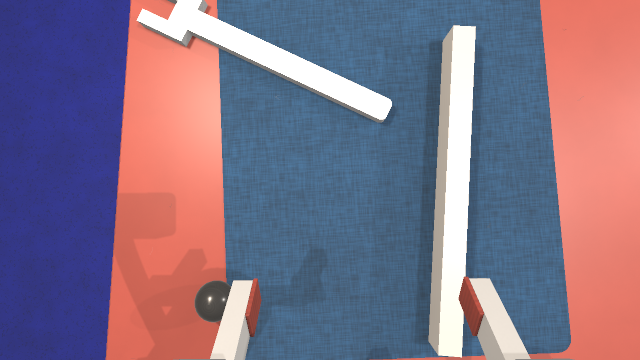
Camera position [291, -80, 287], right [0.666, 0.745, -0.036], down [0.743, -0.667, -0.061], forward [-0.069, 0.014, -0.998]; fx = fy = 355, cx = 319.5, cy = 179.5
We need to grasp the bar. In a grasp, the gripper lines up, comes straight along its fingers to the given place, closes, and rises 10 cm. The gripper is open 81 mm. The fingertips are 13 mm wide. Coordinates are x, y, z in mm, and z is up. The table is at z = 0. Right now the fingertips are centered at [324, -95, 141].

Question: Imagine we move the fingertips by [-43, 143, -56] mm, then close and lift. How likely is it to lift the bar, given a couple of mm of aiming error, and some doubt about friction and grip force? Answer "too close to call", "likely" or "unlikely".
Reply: unlikely
